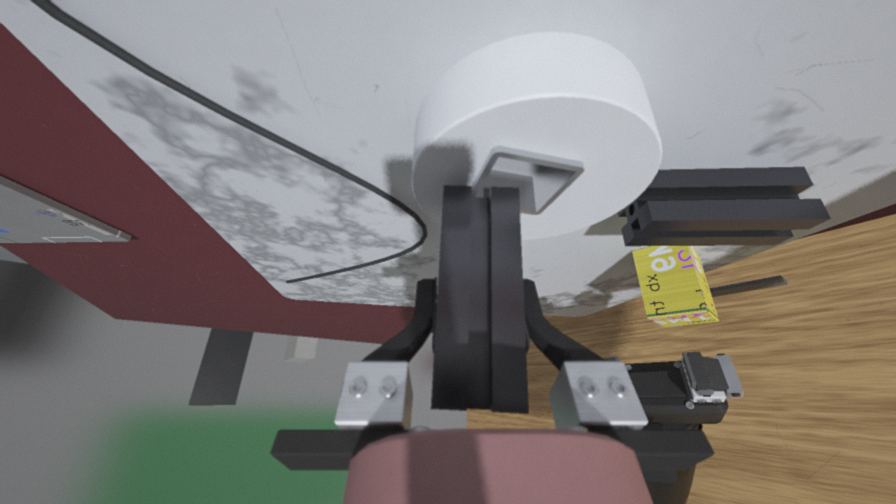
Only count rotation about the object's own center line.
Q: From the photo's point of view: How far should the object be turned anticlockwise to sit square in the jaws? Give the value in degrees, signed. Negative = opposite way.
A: -1
